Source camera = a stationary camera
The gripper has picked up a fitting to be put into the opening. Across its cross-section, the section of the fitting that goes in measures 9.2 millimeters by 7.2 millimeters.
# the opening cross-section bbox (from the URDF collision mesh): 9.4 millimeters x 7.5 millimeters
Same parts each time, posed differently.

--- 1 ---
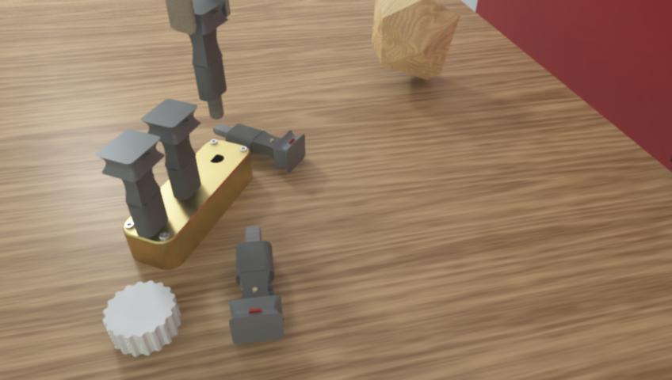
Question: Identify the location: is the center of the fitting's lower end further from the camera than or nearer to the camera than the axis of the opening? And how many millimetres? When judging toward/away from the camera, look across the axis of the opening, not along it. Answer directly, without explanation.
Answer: Further, 4.9 mm
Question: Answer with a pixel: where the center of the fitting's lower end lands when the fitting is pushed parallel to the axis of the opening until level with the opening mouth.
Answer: (223, 153)
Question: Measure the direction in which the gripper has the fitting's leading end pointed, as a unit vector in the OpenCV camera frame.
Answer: [-0.01, 0.77, 0.64]

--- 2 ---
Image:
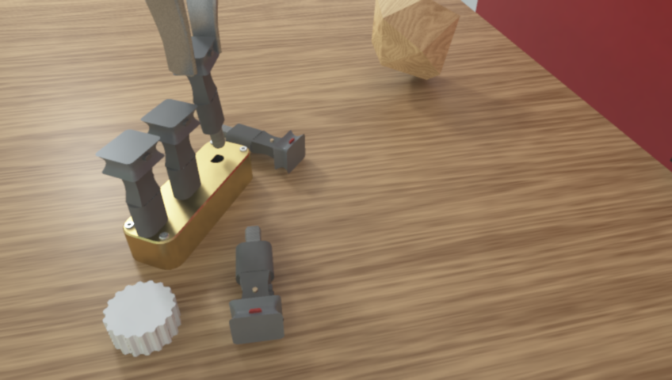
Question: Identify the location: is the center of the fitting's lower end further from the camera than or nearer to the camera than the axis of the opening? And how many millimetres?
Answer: Further, 4.3 mm
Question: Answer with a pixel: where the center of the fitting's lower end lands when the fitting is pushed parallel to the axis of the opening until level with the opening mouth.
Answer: (220, 154)
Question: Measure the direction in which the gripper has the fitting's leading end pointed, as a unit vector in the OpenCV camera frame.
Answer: [0.05, 0.72, 0.69]
